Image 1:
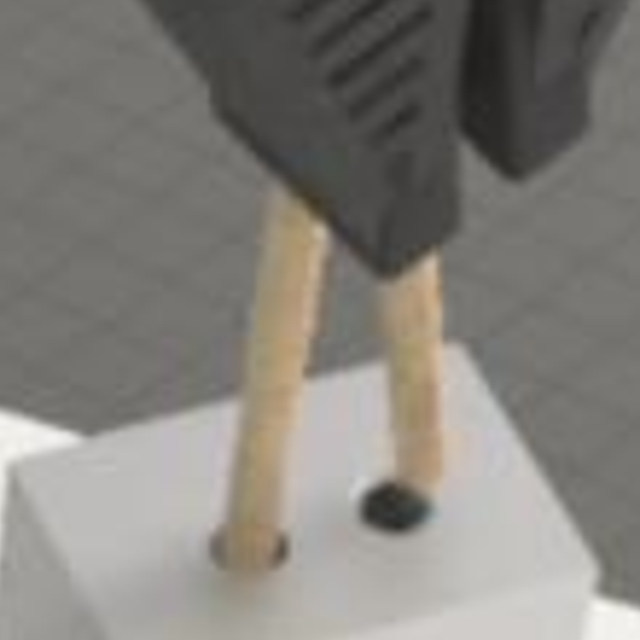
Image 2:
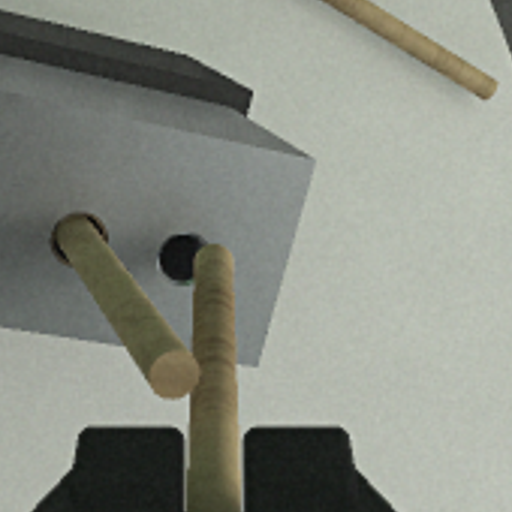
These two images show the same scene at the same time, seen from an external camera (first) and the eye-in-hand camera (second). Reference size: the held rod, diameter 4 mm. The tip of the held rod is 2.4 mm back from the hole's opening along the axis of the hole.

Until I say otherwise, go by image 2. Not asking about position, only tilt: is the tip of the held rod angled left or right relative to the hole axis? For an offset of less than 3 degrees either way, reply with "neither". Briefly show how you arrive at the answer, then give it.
Tip at (213, 261)
30 mm back along its center line: (213, 402)
If it were straight, that would be at (316, 365)
The difference has a component of 97.6 px left
At about 11.48 px/mm, that's 97.6 / 11.48 = 8.5 mm
Its back end leans asin(8.5 / 30) = 16° that way, so its tip points right
So: Right
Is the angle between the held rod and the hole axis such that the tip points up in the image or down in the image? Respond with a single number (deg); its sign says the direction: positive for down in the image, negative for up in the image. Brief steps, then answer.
Tip at (213, 261)
30 mm back along its center line: (213, 402)
If it were straight, that would be at (316, 365)
The difference has a component of 32.4 px down in the image
At about 11.11 px/mm, that's 32.4 / 11.11 = 2.9 mm
Its back end leans asin(2.9 / 30) = 6° that way, so its tip points up in the image
So: -6
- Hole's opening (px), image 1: (392, 504)
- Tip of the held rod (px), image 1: (421, 464)
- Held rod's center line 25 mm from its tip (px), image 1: (407, 288)
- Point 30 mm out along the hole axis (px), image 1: (443, 206)
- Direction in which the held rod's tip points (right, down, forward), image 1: [-0.01, 0.60, 0.80]
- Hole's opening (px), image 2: (183, 259)
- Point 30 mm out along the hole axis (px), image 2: (277, 361)
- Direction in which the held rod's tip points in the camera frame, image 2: [0.00, -0.42, 0.91]
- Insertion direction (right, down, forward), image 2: [-0.28, -0.32, 0.91]
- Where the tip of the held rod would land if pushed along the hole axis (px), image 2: (207, 254)
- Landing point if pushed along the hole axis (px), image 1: (417, 487)
